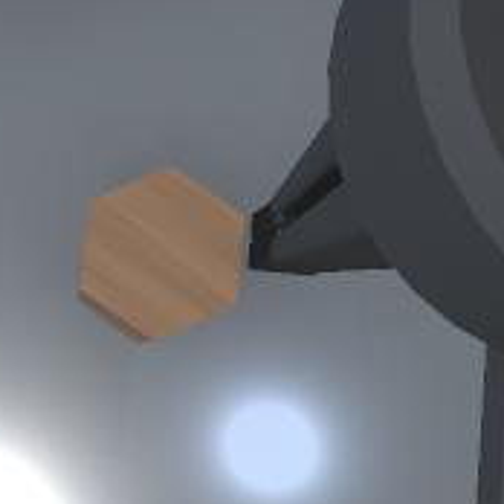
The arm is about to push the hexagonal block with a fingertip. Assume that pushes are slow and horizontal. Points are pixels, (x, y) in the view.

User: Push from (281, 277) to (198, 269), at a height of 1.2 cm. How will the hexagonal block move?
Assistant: It slides along with almost no turn.
